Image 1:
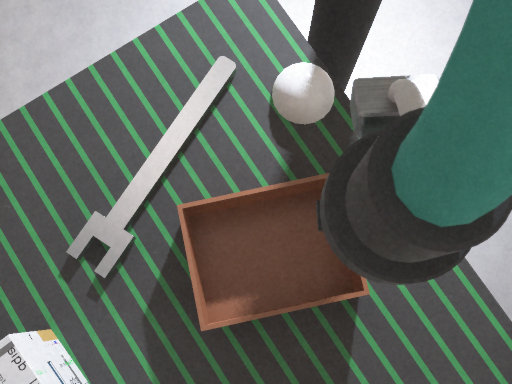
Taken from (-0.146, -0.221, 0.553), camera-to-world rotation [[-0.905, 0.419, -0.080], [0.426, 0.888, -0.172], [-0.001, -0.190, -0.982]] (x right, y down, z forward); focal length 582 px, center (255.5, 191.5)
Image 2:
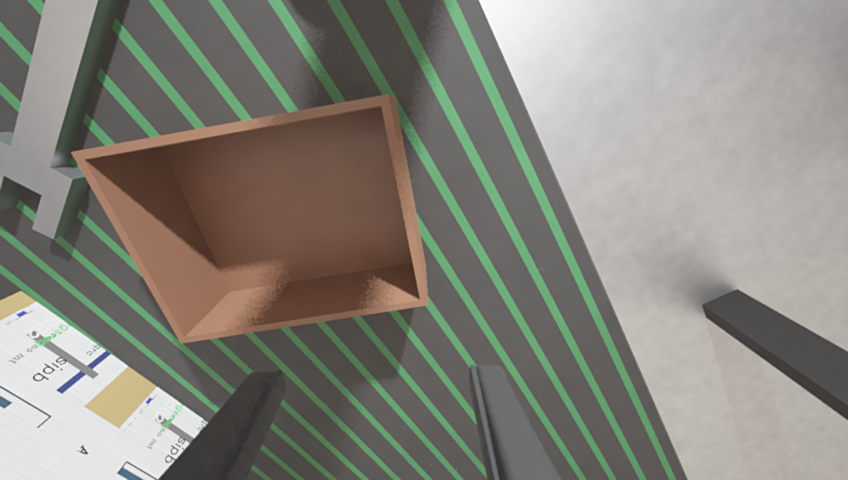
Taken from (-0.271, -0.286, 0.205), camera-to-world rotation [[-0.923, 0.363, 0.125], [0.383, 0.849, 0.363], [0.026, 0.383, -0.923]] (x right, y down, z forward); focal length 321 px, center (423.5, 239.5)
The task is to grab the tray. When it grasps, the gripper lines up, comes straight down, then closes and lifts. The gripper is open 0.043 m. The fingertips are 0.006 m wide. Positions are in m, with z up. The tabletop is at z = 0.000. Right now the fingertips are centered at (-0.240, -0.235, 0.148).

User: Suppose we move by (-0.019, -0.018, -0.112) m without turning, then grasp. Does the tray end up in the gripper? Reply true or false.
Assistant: true
